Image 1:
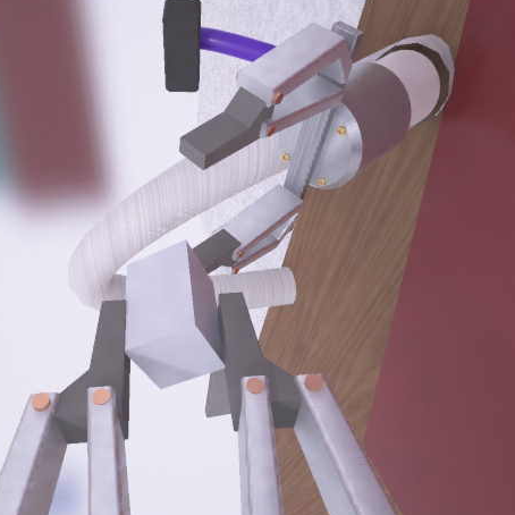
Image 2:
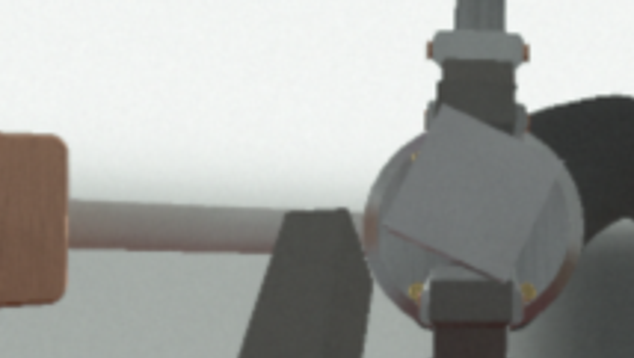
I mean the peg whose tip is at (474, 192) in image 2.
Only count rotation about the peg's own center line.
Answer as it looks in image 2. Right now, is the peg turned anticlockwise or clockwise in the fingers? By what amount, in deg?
24° clockwise

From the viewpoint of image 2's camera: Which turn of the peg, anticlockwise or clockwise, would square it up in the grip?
Anticlockwise

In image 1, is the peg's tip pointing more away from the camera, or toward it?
Away
